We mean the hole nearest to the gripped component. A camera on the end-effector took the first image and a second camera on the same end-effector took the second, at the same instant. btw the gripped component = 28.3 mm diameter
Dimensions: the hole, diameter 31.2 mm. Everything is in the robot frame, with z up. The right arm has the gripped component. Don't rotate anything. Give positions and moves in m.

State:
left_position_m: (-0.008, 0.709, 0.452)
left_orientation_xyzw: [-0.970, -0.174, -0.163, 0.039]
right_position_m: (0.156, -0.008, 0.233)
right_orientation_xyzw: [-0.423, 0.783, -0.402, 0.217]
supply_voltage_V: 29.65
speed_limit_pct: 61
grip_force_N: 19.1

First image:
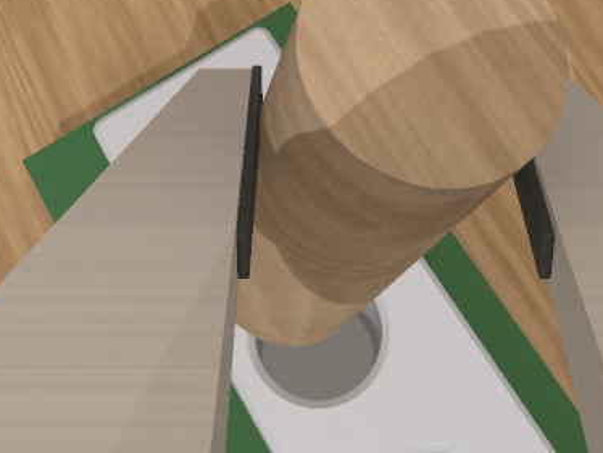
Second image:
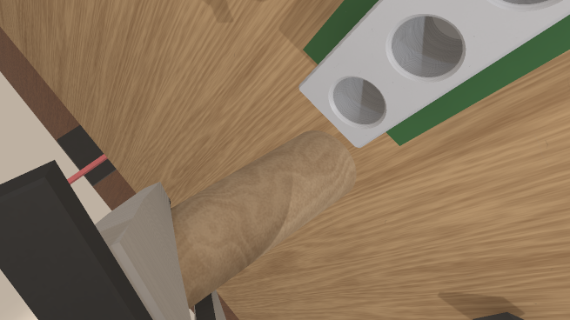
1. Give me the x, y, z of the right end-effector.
(0.156, -0.008, 0.233)

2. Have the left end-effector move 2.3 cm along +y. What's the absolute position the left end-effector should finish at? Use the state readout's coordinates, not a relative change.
(-0.008, 0.732, 0.452)
